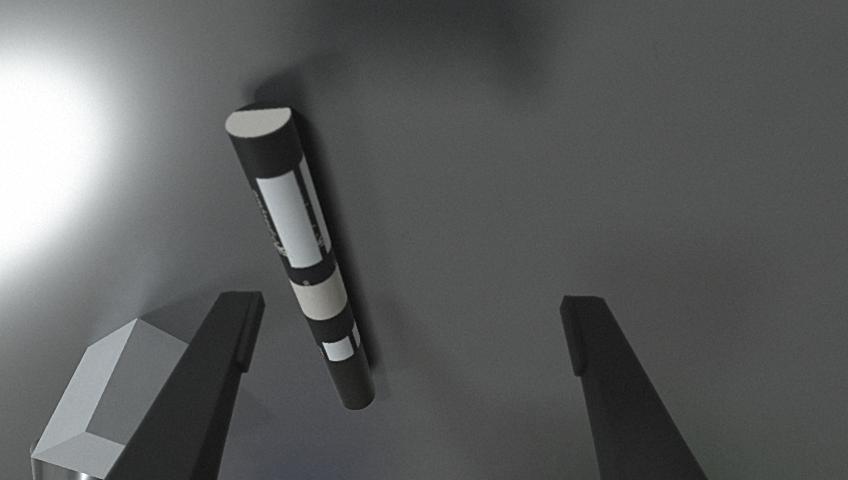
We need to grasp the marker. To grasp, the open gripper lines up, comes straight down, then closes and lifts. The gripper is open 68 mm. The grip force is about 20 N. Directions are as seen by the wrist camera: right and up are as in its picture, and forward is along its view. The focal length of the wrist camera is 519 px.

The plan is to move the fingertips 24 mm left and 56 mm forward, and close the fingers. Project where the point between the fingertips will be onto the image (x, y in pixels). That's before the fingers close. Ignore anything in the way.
(345, 281)

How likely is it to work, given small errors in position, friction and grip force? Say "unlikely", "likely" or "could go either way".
likely
